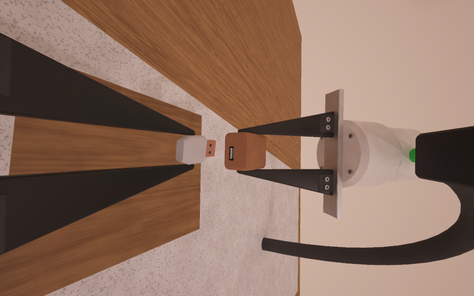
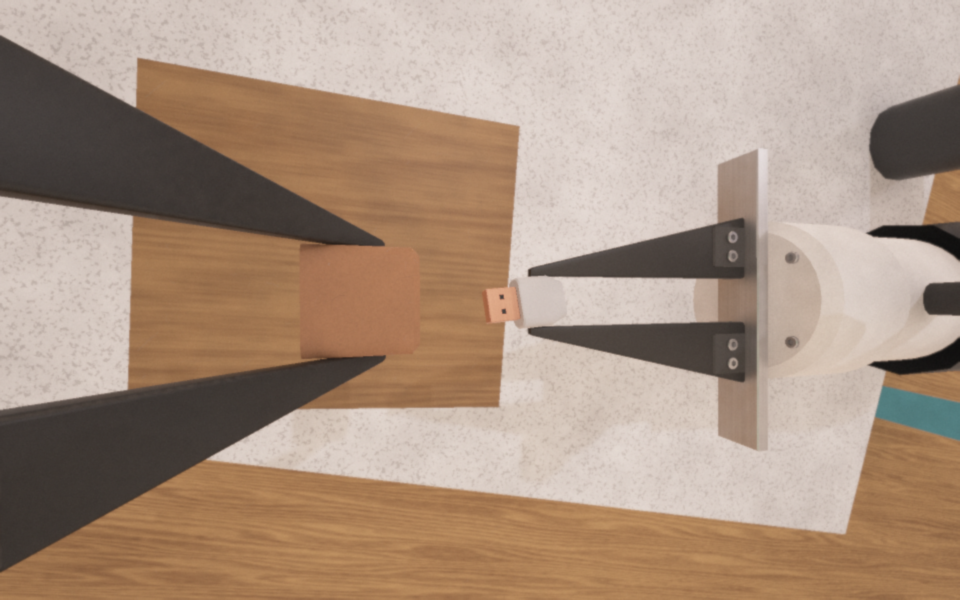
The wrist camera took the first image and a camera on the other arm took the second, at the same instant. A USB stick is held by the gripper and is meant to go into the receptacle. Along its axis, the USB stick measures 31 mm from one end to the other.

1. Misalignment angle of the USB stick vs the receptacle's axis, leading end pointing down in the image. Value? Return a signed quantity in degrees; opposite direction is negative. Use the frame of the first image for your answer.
-5
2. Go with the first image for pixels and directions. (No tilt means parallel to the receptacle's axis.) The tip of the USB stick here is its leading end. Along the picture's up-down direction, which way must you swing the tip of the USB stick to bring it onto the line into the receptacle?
Downward
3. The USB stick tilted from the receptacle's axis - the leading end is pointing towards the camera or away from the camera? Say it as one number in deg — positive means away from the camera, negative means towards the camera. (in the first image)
-2
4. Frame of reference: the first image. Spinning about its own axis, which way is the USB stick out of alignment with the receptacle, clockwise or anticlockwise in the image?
It's out clockwise.
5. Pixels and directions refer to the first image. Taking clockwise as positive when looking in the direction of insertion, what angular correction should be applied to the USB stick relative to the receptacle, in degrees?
-11°
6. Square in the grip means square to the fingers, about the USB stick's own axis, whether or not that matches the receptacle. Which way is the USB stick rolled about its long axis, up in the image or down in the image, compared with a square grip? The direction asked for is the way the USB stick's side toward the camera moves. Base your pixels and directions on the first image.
Down
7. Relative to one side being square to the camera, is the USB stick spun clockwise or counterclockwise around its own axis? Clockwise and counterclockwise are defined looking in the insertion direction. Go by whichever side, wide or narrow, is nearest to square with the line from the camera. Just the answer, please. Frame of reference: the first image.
Clockwise
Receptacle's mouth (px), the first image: (231, 153)
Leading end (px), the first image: (213, 147)
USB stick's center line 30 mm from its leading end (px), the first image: (180, 150)
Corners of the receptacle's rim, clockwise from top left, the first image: (229, 146), (233, 146), (233, 160), (229, 160)
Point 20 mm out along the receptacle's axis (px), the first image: (216, 153)
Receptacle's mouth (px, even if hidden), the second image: (411, 295)
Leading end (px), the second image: (485, 306)
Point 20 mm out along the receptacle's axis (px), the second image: (467, 295)
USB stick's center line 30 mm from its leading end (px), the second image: (557, 299)
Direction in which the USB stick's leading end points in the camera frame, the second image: [-0.93, 0.09, -0.35]
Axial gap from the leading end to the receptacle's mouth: 26 mm
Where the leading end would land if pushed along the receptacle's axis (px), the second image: (412, 307)
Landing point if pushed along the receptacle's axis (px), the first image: (233, 148)
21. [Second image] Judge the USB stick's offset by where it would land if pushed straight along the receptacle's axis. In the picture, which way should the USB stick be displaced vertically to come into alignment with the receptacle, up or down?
Up
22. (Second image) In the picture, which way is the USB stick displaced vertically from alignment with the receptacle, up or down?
Down
